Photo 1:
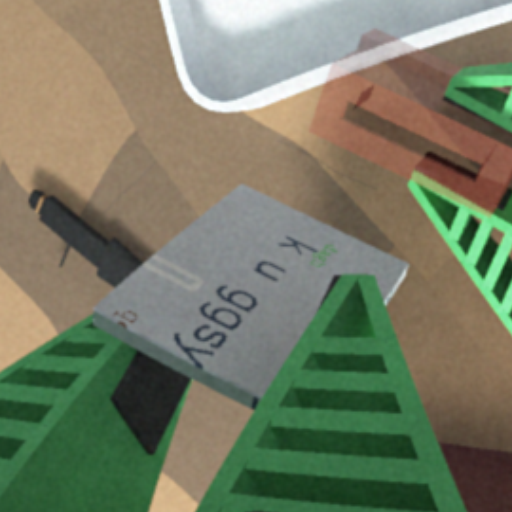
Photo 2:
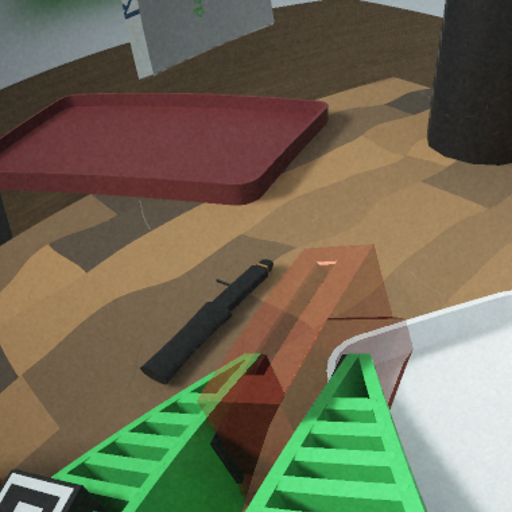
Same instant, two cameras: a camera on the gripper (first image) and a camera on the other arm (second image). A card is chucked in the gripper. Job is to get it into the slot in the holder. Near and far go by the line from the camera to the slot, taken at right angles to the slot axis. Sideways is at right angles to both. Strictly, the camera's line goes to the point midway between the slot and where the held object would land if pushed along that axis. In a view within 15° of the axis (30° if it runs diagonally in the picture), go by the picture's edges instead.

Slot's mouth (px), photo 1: [410, 140]
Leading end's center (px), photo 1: [321, 229]
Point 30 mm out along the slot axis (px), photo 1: [339, 209]
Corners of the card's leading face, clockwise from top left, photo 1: [242, 182], [409, 263], [404, 276], [239, 197]
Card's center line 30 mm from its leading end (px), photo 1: [204, 360]
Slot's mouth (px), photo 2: [292, 311]
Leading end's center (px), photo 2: [215, 46]
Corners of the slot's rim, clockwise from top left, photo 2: [318, 263], [334, 262], [262, 373], [243, 373]
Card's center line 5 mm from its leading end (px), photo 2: [206, 4]
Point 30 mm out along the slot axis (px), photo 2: [227, 97]
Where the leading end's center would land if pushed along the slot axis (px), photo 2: [291, 311]
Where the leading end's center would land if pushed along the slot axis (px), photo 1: [410, 141]
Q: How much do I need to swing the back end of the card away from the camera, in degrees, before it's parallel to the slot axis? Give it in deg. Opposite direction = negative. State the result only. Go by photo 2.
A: 0
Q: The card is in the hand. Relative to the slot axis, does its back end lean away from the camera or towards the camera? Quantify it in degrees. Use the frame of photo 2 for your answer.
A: 0°
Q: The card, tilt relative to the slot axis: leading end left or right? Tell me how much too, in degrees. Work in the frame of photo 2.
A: 0°
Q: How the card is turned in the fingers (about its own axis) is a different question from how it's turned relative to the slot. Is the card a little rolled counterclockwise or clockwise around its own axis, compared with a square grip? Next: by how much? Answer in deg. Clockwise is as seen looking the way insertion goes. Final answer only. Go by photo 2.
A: Clockwise, 28°
